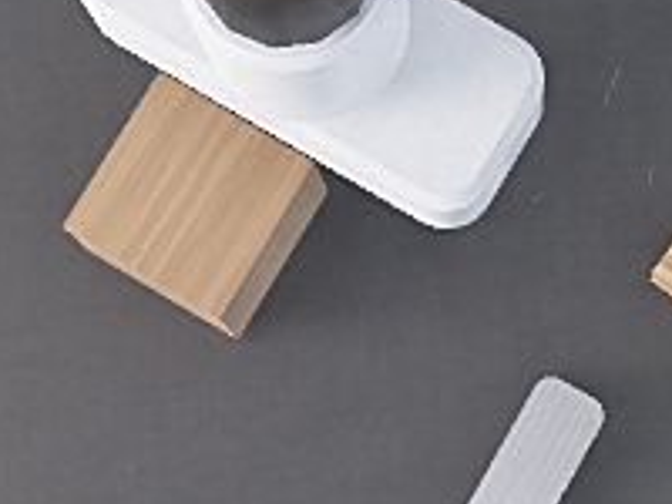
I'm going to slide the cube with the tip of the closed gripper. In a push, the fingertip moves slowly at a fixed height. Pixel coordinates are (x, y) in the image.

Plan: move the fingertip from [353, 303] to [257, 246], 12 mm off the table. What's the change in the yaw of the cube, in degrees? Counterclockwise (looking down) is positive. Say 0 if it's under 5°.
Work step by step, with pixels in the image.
In the image, it goes mostly left.
The center of mass is at [199, 208]. Projected to the push's height, it's at [205, 215].
The push's line passes through the center of mass.
Pushing left, through the center of mass, slides it with almost no turn.
Answer: 0
